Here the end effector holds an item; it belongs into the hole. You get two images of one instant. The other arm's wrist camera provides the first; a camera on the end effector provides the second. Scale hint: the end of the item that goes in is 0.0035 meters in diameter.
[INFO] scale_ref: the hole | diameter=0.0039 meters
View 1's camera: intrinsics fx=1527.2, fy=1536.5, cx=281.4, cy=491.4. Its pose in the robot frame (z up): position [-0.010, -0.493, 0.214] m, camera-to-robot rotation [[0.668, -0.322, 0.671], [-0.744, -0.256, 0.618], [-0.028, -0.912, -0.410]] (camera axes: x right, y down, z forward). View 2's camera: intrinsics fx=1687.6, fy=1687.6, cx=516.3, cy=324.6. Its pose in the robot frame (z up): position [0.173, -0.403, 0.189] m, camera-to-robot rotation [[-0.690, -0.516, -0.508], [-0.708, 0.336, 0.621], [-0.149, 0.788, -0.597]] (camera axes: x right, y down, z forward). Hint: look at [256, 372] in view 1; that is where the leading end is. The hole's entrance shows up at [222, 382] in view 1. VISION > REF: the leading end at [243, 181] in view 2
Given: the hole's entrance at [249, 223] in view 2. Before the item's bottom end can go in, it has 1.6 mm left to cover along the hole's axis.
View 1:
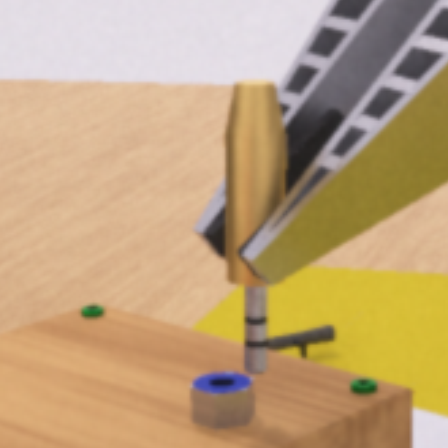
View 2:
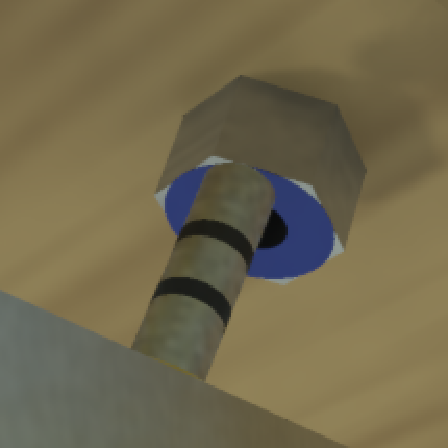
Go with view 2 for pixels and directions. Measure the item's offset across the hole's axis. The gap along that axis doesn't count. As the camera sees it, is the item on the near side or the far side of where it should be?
the near side

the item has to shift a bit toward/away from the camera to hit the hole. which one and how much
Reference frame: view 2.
away, 5 mm

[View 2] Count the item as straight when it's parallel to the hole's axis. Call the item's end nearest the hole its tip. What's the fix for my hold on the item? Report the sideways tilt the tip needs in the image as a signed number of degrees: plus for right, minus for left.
-3°

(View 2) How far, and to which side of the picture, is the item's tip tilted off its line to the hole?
3° to the right
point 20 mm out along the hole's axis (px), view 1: [216, 250]
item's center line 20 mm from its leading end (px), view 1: [255, 237]
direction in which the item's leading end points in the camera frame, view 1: [0.00, 0.93, 0.37]
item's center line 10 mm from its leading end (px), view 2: [177, 342]
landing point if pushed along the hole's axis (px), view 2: [251, 156]
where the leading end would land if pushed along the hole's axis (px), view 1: [256, 382]

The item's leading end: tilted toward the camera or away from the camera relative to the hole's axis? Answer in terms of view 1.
toward
